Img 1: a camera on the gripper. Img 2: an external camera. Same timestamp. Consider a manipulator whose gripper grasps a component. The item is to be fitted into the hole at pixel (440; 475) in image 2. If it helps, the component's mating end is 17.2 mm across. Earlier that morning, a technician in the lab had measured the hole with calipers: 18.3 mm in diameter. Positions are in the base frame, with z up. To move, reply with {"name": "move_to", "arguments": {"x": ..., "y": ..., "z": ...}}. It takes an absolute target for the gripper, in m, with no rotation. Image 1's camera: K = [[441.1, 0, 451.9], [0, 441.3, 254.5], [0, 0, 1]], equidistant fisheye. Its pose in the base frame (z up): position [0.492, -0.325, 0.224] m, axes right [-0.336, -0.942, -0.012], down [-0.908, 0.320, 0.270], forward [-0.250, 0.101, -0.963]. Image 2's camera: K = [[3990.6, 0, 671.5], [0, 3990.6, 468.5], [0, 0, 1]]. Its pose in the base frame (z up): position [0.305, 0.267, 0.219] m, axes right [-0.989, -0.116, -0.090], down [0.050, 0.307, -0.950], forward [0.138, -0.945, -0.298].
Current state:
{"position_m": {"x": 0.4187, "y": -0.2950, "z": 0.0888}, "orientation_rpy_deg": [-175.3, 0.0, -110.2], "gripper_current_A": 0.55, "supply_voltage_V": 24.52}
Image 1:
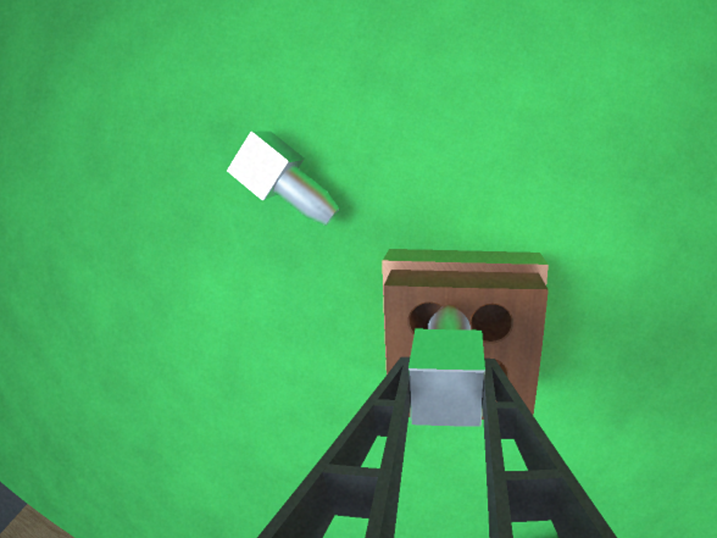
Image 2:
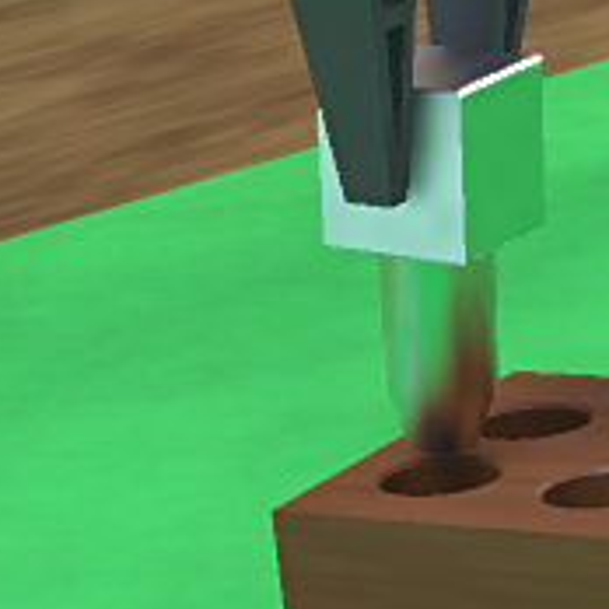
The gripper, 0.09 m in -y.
{"name": "move_to", "arguments": {"x": 0.4187, "y": -0.3850, "z": 0.0888}}

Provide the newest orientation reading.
[-175.3, 0.0, -110.2]
